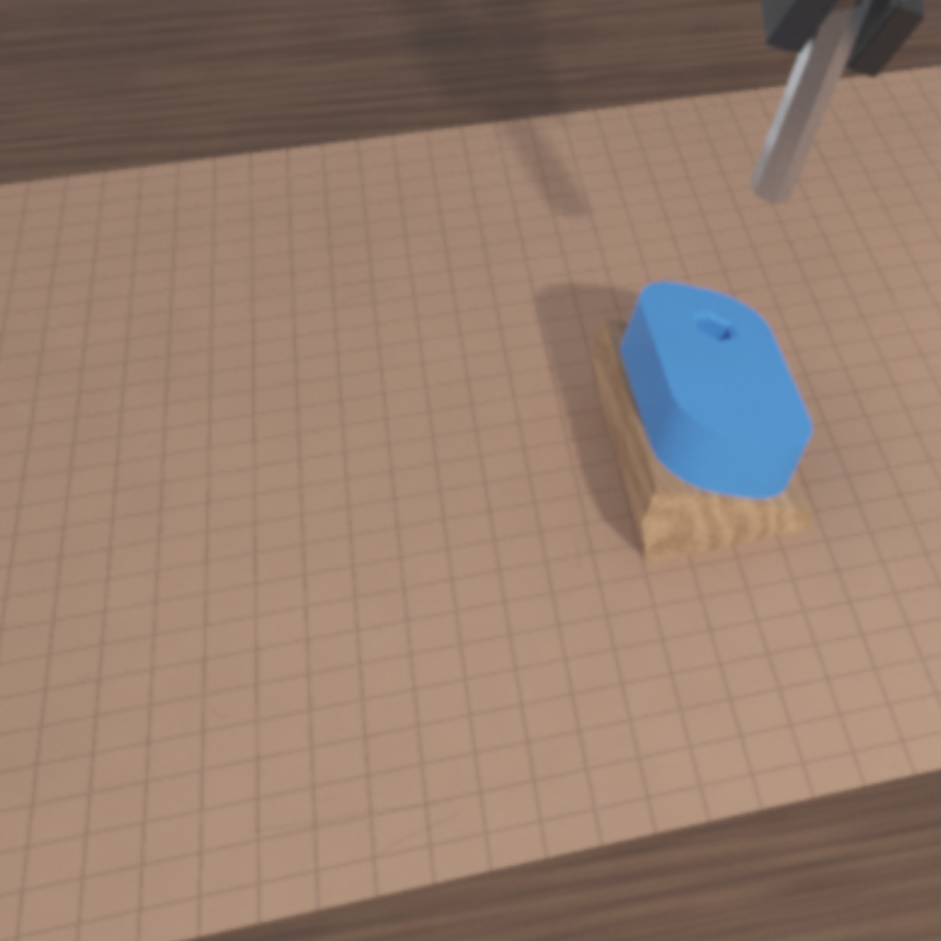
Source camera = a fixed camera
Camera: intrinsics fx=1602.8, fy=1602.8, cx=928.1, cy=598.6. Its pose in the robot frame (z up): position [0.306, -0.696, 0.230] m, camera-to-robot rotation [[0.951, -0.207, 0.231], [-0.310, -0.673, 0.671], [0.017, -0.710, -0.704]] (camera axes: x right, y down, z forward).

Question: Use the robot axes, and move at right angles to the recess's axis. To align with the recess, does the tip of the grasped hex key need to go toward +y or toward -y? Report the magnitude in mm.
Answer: 0.0 mm
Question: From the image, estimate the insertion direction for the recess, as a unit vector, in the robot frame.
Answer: [-0.42, 0.00, -0.91]
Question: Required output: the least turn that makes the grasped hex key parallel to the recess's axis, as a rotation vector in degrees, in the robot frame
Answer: [-7, 4, 3]
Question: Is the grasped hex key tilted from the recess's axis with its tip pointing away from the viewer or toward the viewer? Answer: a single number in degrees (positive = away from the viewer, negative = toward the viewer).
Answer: 8
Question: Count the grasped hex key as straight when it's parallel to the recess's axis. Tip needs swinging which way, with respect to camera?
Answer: Toward the camera.
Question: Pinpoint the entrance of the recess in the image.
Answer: (714,325)
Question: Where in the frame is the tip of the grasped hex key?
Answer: (768,192)
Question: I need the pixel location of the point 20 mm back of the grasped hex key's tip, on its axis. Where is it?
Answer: (801,111)
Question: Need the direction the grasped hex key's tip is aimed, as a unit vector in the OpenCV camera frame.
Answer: [-0.39, 0.64, 0.66]
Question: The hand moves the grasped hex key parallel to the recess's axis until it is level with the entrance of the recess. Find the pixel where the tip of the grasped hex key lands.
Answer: (714,325)
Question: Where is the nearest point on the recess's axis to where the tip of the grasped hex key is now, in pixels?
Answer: (769,192)
